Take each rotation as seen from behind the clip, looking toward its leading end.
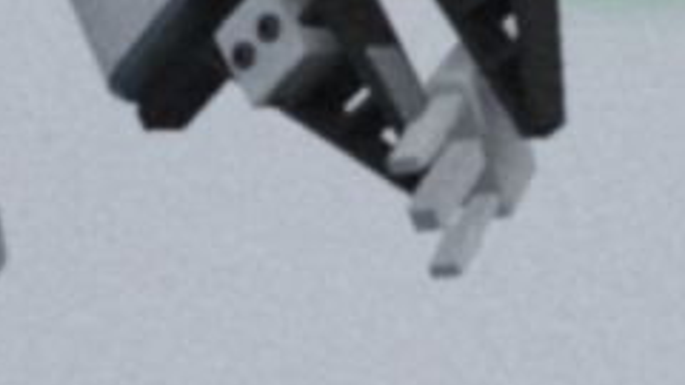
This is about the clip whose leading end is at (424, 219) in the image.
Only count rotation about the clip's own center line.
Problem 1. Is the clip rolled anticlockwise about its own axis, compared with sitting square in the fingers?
yes
